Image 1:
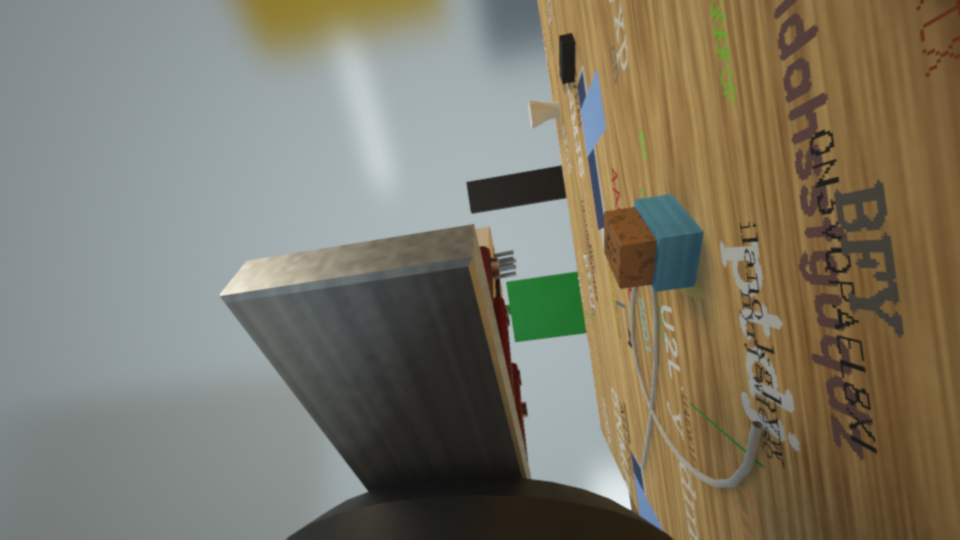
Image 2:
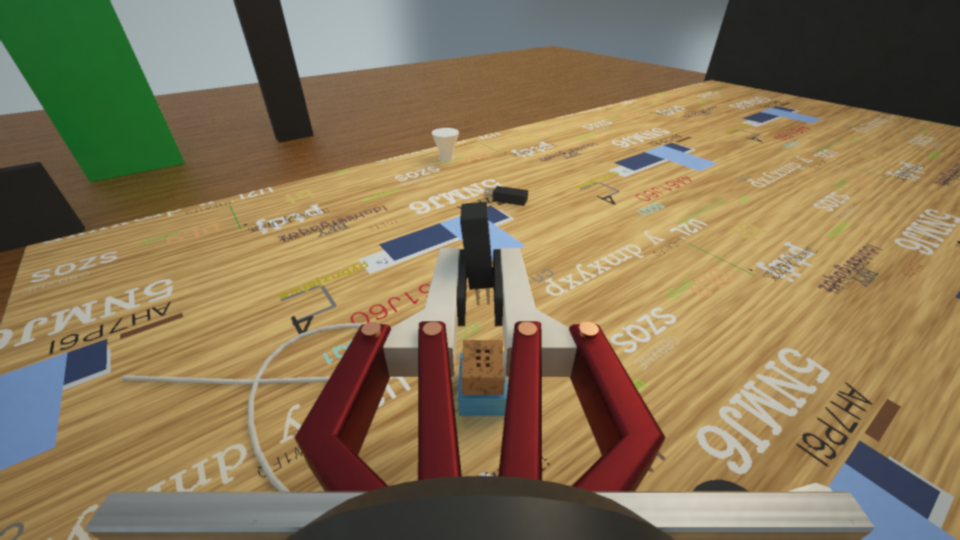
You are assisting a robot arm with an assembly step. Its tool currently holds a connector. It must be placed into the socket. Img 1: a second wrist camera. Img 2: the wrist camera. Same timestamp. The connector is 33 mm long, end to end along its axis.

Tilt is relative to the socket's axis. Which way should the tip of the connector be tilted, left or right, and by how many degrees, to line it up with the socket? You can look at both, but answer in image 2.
Left, 5 degrees
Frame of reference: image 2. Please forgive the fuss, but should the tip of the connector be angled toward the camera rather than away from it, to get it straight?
No
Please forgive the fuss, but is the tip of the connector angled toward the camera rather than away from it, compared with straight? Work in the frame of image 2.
Yes
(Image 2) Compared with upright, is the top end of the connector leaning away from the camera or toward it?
away
